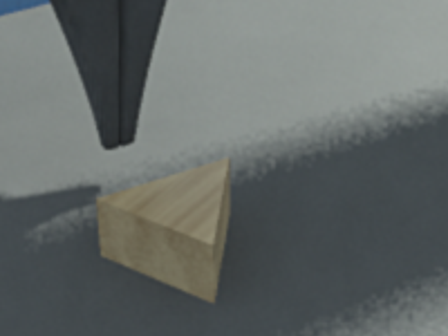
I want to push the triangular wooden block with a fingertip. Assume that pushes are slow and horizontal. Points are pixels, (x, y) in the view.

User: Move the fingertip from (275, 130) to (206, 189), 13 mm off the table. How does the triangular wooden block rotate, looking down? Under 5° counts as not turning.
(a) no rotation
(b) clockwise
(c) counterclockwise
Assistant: b
